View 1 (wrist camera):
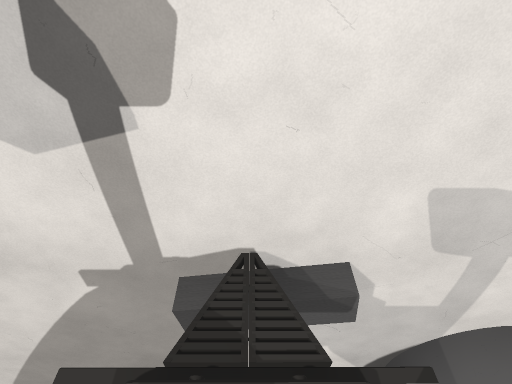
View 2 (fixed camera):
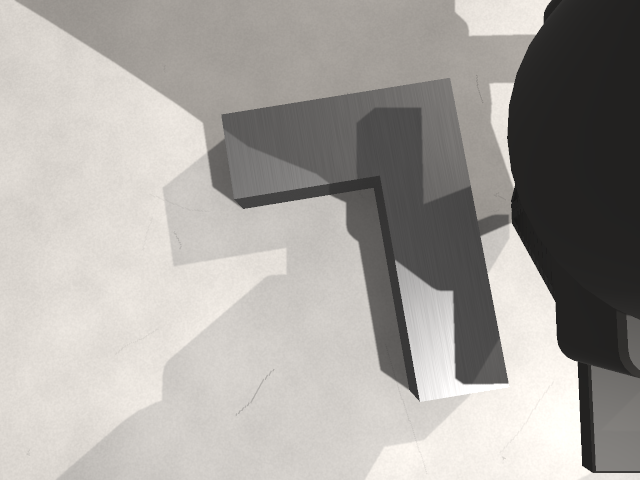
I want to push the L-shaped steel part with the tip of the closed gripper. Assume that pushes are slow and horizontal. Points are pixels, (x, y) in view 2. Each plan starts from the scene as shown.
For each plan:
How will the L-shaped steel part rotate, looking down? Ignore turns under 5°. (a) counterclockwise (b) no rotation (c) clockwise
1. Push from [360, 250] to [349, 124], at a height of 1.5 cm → c
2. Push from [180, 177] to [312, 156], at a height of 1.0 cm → c
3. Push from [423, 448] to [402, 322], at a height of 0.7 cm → b
